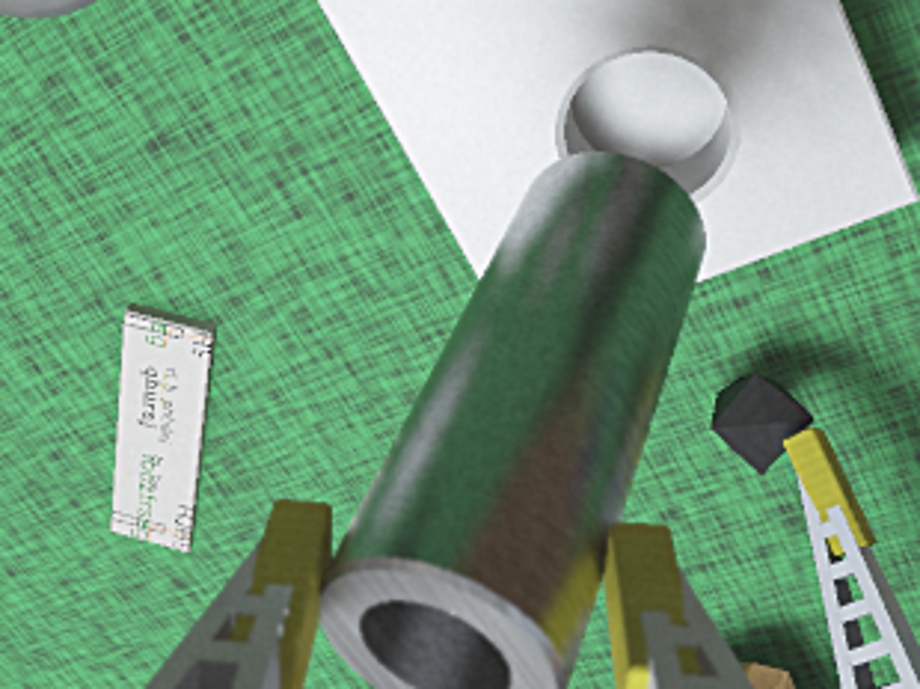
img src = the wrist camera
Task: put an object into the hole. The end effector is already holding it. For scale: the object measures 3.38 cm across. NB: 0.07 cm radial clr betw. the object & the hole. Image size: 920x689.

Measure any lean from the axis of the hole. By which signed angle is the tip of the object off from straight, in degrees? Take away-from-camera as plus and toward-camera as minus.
-11°
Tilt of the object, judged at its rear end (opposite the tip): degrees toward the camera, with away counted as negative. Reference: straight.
-11°
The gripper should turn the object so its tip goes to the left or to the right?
So the tip goes to the left.
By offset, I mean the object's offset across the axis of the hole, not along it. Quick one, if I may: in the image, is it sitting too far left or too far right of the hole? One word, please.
left
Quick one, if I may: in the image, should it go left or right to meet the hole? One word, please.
right
